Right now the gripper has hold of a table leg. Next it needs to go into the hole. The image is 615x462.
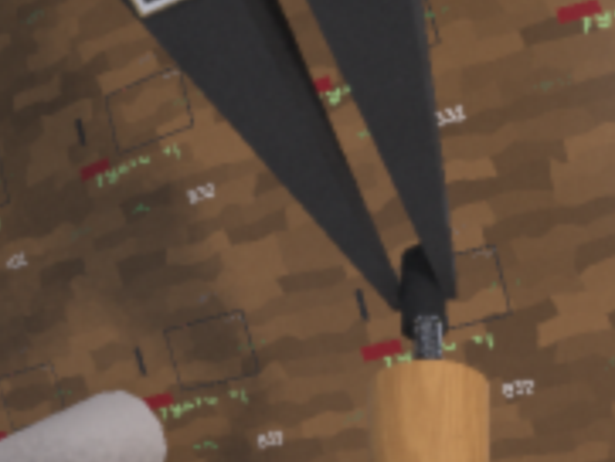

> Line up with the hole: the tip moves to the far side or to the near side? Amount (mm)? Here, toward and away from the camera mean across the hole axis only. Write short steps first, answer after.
Tip at (427, 323), hole at (424, 330)
Gap along the axis ≈ 0.2 mm
Pushed straight in, it lands at (427, 322)
Its miss has a component of 7.6 px to the near side
Scale that way ≈ 1.98 px/mm
Offset = 7.6 / 1.98 = 3.8 mm
So: 3.8 mm to the far side
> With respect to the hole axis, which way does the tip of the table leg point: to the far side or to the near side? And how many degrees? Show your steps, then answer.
Tip at (427, 323)
30 mm back along its center line: (428, 423)
If it were straight, that would be at (428, 423)
The difference has a component of 0.0 px to the far side
At about 1.71 px/mm, that's 0.0 / 1.71 = 0.0 mm
Its rear end leans asin(0.0 / 30) = 0° that way
So: 0 deg
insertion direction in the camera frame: [0.00, -0.85, 0.53]
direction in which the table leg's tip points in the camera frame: [0.00, -0.85, 0.53]
